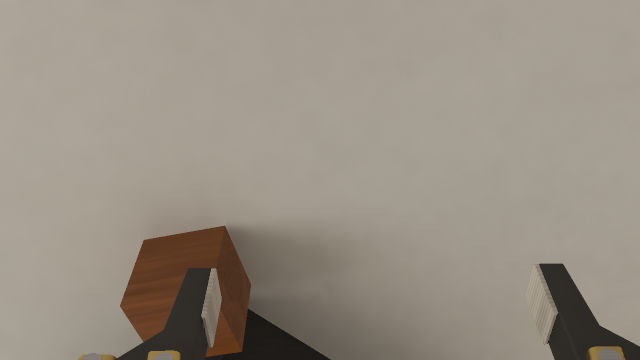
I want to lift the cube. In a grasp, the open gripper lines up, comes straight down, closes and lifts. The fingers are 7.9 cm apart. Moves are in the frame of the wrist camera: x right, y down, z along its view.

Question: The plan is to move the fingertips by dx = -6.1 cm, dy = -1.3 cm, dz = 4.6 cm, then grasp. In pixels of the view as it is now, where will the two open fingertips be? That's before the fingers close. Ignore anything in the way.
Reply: [60, 221] and [296, 218]

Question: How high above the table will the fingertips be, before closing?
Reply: 1.2 cm

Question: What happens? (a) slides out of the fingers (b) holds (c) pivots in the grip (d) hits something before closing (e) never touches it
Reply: e

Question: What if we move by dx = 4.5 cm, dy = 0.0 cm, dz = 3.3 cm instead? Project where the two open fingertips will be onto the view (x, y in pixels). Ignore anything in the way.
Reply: [380, 265] and [636, 261]

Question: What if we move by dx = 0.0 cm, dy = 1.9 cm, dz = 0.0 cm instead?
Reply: [219, 357] and [529, 354]

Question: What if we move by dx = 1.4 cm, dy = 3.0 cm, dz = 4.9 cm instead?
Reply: [284, 346] and [518, 344]

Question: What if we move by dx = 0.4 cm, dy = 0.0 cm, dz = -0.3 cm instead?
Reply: [230, 285] and [548, 282]

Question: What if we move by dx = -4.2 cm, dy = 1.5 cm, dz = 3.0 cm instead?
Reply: [100, 314] and [358, 311]
